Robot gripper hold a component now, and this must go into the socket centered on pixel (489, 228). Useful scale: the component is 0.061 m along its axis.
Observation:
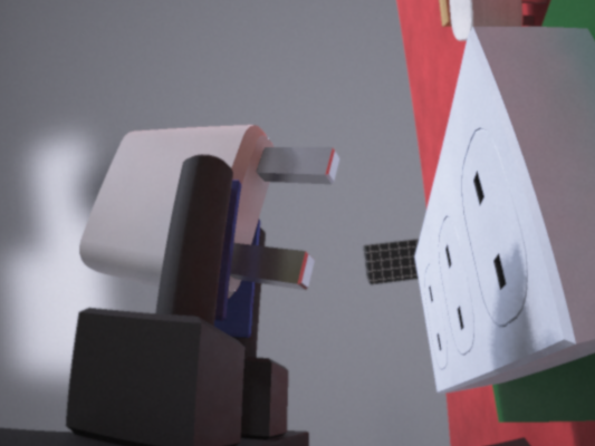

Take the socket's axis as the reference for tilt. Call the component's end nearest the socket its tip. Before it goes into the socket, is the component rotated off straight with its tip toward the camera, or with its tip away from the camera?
It's rotated with its tip toward the camera.

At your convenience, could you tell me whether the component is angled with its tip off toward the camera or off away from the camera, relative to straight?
Toward

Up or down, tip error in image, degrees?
Down 10.5°

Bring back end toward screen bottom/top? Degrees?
Toward screen bottom, 10.5°

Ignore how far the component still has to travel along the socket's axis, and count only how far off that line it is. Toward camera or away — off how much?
17.4 mm toward the camera.

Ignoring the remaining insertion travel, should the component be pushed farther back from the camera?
Yes.

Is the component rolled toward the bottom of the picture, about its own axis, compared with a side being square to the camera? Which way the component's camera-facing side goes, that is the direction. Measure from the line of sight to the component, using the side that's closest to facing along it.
No
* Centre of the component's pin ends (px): (321, 216)
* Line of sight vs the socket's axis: 71.9 degrees
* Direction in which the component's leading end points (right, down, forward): [0.95, 0.06, -0.31]
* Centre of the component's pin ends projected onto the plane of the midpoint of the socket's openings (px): (511, 194)
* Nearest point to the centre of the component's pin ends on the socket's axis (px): (329, 247)
